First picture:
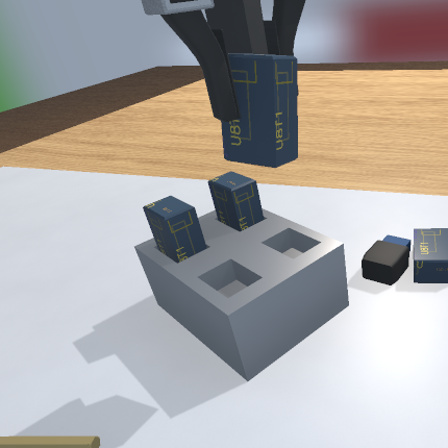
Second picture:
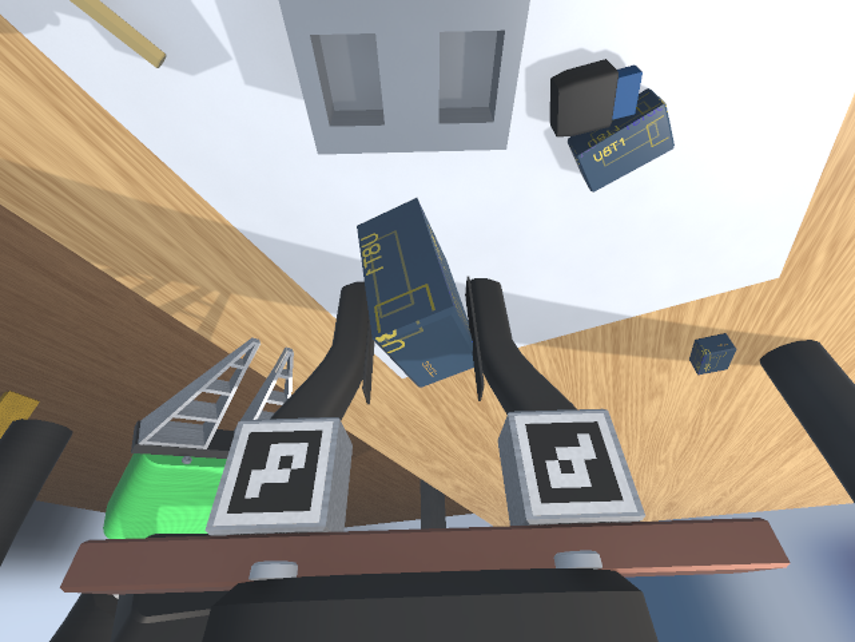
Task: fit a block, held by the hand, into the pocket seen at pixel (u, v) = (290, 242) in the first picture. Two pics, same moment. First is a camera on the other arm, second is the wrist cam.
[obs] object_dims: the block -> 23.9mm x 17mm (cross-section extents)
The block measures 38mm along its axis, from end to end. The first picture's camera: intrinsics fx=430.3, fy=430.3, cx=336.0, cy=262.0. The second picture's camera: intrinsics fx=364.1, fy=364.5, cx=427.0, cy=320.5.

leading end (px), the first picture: (261, 160)
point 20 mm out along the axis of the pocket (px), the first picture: (285, 209)
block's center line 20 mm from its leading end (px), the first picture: (259, 108)
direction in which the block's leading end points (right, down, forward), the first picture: [-0.03, 0.89, 0.45]
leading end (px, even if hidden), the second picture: (404, 242)
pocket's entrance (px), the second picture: (469, 81)
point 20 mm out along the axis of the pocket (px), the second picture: (475, 106)
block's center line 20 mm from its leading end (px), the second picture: (418, 293)
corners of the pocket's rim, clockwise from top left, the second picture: (439, 31), (505, 30), (493, 122), (438, 123)
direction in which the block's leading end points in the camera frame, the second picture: [-0.20, -0.76, 0.61]
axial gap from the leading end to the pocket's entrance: 57 mm
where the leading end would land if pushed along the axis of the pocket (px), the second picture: (406, 143)
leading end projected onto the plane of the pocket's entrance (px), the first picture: (283, 275)

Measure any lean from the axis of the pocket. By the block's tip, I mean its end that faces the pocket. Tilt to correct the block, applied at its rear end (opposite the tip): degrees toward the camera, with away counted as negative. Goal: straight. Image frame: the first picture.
6°

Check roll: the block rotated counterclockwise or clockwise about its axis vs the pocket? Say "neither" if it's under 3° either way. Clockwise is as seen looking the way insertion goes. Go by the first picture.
counterclockwise

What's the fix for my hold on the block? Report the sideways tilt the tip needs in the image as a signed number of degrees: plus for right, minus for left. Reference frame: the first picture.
8°

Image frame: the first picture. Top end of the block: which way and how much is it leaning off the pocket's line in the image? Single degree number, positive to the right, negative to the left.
8°

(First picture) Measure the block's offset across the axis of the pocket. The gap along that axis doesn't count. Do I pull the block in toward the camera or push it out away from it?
Push it out away from the camera, 29 mm.

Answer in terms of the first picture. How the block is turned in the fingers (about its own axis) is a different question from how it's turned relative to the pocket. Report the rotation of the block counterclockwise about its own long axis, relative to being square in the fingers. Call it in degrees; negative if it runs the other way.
+20

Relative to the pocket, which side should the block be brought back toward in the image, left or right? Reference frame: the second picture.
Right
